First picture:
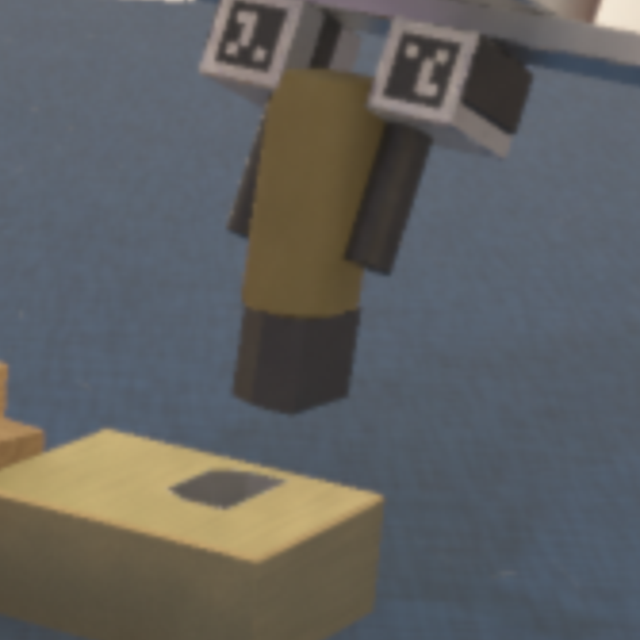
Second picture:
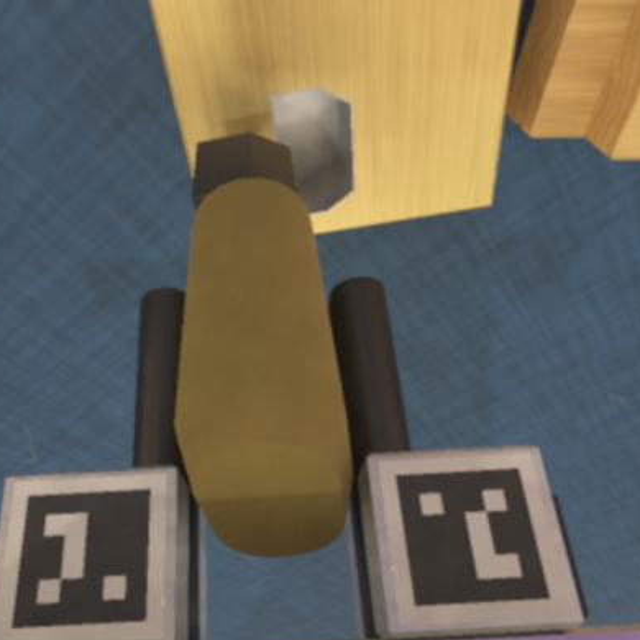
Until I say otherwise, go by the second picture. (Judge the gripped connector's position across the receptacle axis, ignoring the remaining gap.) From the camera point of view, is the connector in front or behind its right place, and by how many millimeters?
In front, 3.2 mm
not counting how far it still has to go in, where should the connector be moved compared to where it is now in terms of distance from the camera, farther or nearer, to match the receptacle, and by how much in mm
farther, 3.2 mm
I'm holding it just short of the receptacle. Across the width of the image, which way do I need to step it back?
To the right.
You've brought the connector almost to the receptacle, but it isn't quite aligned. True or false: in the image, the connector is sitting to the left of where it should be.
True
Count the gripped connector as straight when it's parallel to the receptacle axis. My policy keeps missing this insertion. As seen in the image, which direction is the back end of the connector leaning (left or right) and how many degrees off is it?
Left, 2 degrees
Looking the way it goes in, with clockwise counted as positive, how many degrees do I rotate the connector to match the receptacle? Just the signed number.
+2
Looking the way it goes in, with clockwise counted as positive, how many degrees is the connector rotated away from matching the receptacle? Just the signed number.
-2
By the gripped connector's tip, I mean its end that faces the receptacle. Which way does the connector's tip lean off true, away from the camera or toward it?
Toward
